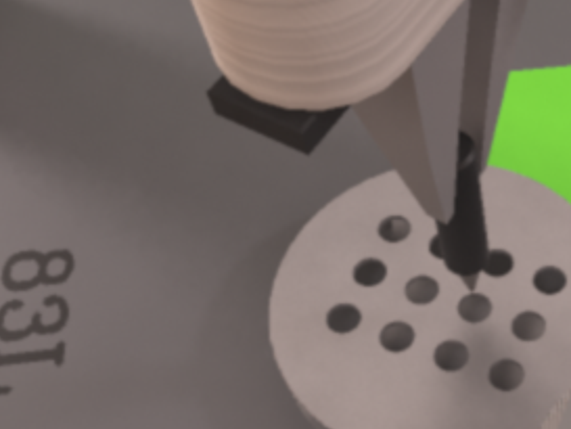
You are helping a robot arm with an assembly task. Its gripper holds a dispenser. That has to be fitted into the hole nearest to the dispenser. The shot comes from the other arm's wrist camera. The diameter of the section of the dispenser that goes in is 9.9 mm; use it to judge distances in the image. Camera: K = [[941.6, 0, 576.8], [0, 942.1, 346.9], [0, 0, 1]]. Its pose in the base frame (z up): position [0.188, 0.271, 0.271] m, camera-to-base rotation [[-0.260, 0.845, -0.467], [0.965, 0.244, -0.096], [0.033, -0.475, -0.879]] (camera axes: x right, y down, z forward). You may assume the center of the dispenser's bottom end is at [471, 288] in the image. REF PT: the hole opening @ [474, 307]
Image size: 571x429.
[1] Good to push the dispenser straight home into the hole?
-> Yes. It's lined up and straight, so guide it straight in.
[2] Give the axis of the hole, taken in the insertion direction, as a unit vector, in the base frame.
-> [0.00, 0.00, -1.00]
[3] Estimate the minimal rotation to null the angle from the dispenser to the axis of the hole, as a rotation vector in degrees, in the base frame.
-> [-1, -1, 0]
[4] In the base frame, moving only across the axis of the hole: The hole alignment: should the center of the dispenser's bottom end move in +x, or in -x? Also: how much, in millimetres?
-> 0.3 mm -x
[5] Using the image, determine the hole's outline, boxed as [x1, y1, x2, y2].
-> [457, 292, 492, 323]
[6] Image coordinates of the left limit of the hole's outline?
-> [457, 309]
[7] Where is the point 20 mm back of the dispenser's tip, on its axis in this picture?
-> [465, 251]
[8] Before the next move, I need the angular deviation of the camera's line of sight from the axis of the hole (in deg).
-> 31.0
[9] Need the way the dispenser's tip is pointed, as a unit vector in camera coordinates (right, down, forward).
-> [-0.01, 0.46, 0.89]
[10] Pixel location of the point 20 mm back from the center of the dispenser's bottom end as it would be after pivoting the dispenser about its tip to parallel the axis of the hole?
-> [467, 250]
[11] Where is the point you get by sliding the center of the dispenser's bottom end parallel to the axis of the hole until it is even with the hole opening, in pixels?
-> [474, 308]
